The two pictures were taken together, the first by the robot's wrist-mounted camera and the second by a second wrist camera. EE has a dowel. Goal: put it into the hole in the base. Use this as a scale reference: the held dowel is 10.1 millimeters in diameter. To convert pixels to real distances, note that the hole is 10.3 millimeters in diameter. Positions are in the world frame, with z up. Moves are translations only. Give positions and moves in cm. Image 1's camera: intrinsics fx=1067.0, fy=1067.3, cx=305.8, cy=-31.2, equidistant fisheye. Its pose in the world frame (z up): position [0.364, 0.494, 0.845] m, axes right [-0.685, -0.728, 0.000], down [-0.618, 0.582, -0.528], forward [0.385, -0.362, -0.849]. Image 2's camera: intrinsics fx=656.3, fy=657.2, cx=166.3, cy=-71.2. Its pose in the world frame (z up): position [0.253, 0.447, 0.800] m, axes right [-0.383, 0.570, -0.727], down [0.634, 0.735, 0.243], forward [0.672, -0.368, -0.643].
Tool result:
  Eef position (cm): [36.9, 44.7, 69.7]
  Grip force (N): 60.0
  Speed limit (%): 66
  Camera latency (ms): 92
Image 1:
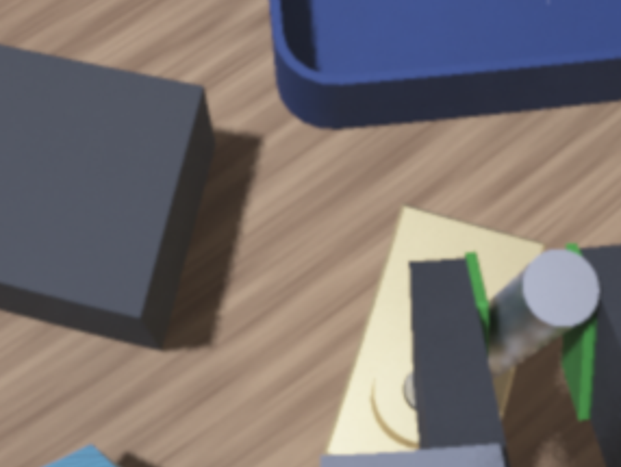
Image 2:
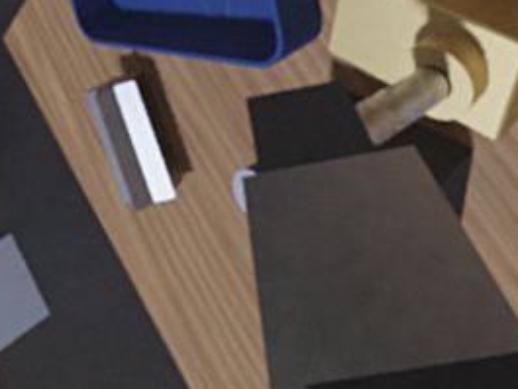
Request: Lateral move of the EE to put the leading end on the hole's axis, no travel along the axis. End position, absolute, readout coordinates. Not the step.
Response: [36.9, 44.7, 69.7]
